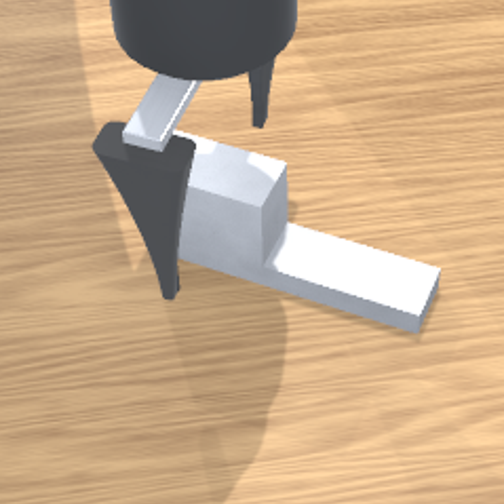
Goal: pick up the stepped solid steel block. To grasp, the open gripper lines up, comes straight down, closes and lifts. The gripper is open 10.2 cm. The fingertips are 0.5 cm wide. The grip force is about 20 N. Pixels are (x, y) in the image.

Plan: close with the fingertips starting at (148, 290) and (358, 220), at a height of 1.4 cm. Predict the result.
It slips out of the fingers as they lift.
